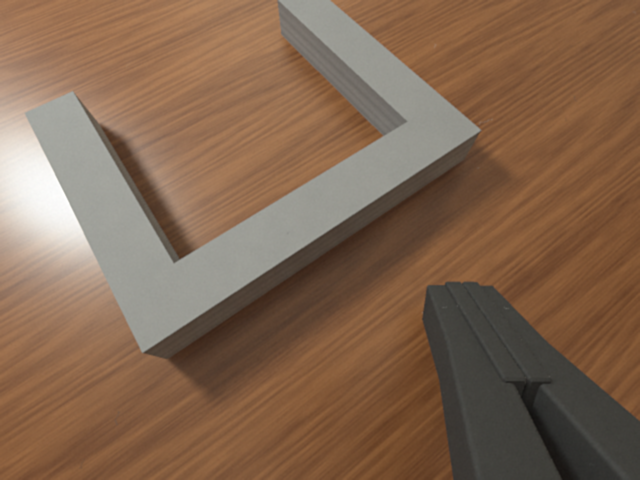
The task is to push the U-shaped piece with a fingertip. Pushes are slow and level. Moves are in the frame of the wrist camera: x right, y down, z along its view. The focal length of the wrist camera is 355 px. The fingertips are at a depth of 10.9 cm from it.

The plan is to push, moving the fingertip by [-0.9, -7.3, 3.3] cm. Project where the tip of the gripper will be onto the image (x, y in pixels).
[403, 106]

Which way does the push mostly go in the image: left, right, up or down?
up

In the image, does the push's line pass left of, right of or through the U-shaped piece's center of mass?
Right of it

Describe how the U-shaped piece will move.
It slides, and turns counterclockwise by about 20° (seen from above).

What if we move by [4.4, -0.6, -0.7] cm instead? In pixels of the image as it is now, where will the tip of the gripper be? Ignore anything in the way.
[620, 288]
